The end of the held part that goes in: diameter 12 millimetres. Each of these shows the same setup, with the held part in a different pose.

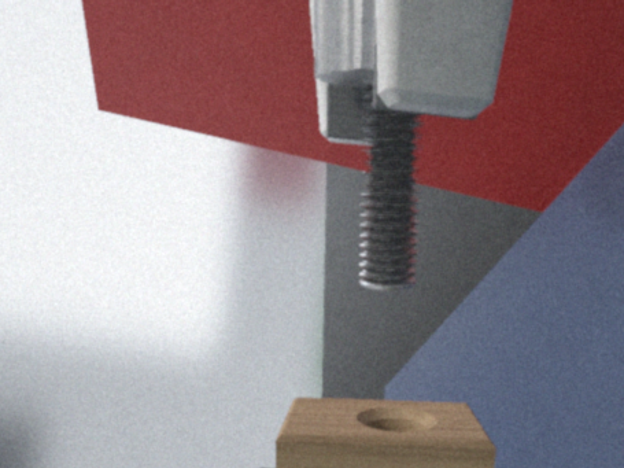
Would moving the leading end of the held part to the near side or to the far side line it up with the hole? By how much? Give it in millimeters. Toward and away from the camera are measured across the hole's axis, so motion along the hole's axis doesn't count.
near side, 5.4 mm
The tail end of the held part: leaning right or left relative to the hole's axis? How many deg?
left, 1°

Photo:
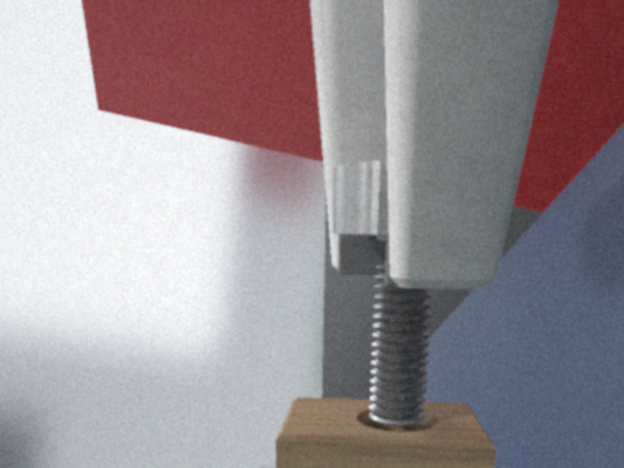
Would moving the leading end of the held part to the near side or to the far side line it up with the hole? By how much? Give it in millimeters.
0.0 mm
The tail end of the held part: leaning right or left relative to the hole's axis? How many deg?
0°

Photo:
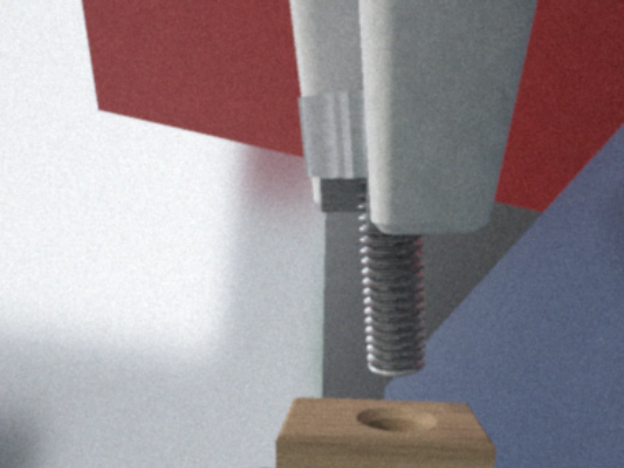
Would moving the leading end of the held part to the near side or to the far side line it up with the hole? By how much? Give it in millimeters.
far side, 1.8 mm
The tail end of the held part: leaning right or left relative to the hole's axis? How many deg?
left, 5°

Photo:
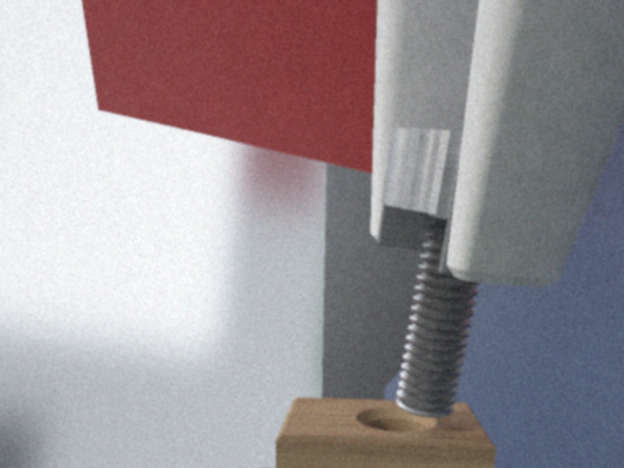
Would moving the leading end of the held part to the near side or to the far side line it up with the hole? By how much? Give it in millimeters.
far side, 4.9 mm
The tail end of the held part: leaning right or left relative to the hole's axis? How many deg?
right, 6°

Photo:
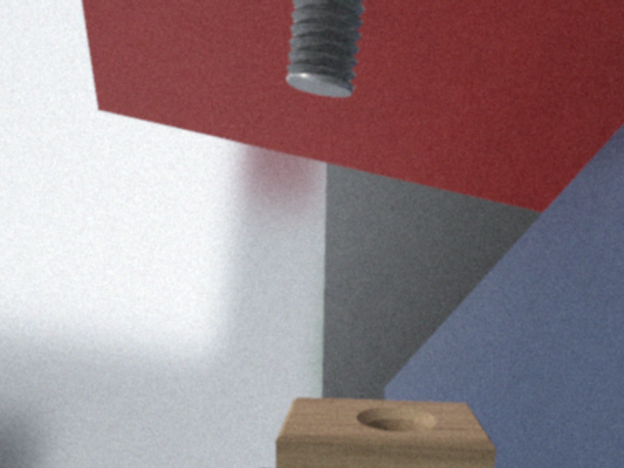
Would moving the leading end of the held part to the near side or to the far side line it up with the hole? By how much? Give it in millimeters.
far side, 4.9 mm
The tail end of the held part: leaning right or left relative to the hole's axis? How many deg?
right, 6°
